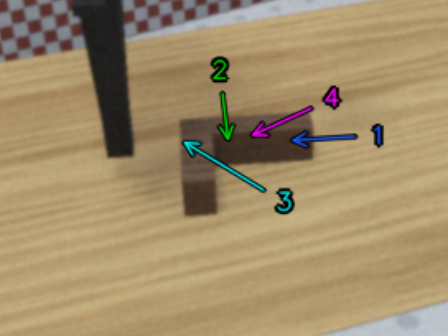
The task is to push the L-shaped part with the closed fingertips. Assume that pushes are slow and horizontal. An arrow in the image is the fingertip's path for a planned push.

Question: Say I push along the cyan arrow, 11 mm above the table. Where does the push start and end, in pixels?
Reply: From (263, 190) to (184, 142)

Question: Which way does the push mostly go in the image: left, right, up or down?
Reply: left

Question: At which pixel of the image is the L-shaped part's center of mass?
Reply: (229, 152)

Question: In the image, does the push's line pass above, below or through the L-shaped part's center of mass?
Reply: Below it

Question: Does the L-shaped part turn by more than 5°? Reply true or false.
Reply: true
